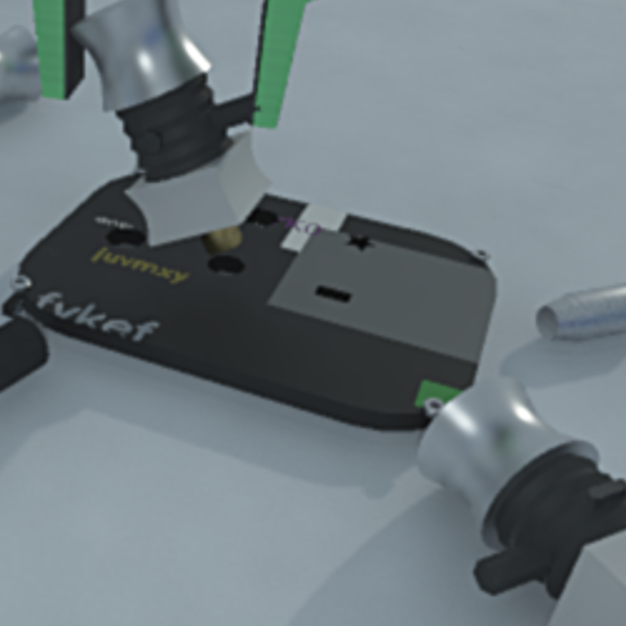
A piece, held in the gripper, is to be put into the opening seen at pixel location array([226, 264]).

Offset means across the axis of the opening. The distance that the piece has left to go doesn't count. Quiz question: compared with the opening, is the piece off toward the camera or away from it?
Toward it
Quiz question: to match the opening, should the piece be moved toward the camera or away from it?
Away from it
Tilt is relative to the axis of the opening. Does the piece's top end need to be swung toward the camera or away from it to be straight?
The top end needs to be swung toward the camera.
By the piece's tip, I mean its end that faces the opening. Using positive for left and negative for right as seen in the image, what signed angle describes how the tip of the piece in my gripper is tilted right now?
-27.7°
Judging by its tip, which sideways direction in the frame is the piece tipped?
Right
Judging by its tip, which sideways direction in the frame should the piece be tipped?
Left
